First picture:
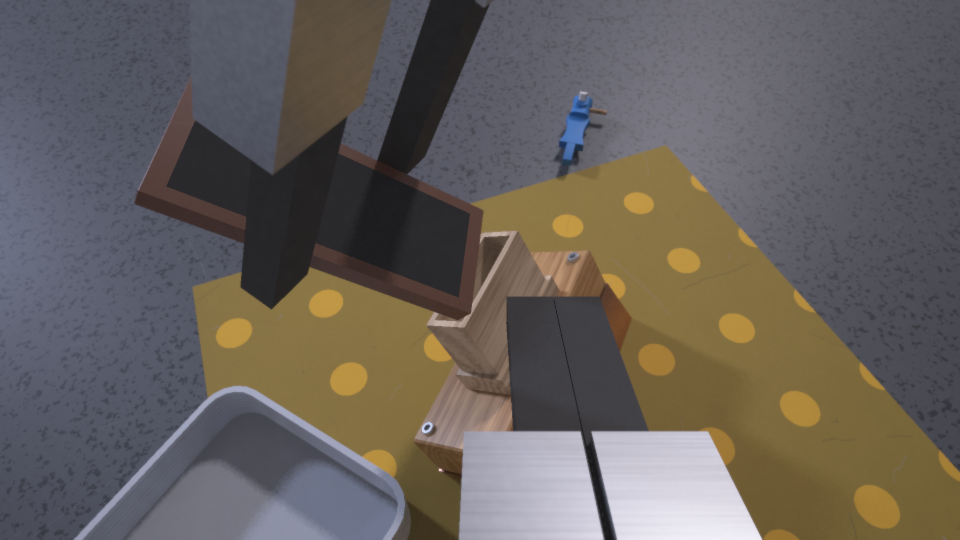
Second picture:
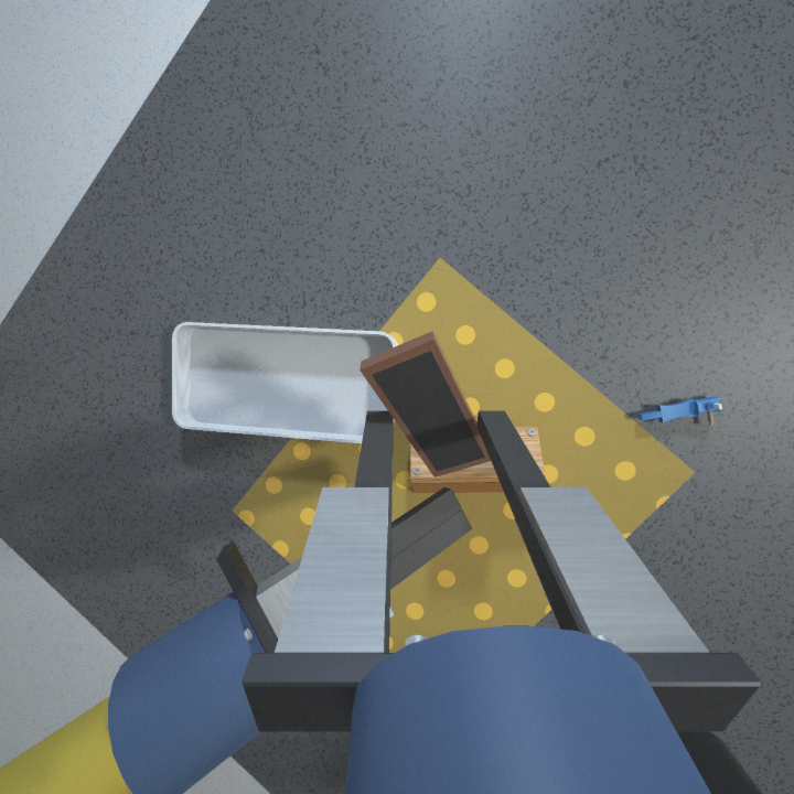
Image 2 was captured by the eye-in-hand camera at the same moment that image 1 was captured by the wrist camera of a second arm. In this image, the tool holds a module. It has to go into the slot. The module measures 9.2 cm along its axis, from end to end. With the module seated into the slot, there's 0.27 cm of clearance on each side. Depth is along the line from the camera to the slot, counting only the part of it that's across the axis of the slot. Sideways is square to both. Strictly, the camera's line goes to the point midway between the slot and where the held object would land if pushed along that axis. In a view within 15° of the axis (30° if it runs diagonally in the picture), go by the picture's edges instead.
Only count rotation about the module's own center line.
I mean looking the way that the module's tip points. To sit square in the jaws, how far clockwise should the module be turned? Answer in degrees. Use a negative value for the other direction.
0.1
